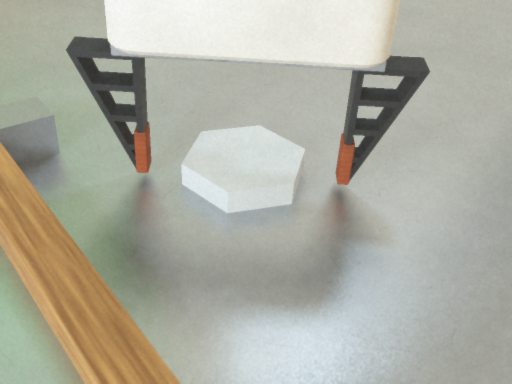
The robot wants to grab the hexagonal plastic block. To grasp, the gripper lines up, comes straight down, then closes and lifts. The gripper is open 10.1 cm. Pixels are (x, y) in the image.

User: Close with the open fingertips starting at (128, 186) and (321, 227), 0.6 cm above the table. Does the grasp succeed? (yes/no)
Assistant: no
